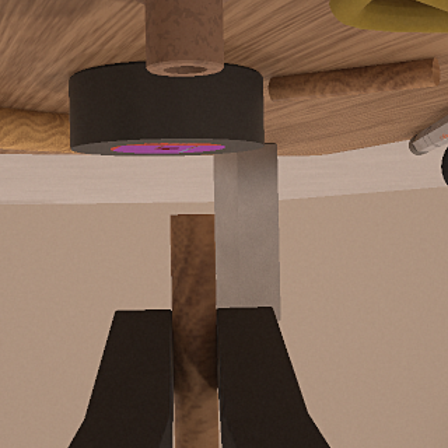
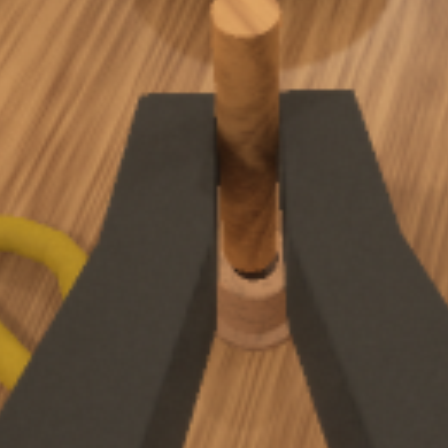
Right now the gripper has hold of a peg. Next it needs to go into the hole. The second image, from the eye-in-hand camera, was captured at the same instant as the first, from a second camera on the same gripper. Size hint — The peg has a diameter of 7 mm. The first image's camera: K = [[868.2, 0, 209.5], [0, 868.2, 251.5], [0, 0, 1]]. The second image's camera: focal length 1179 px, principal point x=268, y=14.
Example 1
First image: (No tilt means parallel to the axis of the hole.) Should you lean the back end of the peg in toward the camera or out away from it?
toward
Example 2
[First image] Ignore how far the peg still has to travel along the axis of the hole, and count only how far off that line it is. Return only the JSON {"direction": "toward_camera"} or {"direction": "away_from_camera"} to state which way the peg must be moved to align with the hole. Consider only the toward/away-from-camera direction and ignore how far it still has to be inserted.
{"direction": "away_from_camera"}
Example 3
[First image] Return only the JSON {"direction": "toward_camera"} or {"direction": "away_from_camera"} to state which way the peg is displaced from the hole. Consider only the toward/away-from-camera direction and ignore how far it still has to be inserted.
{"direction": "toward_camera"}
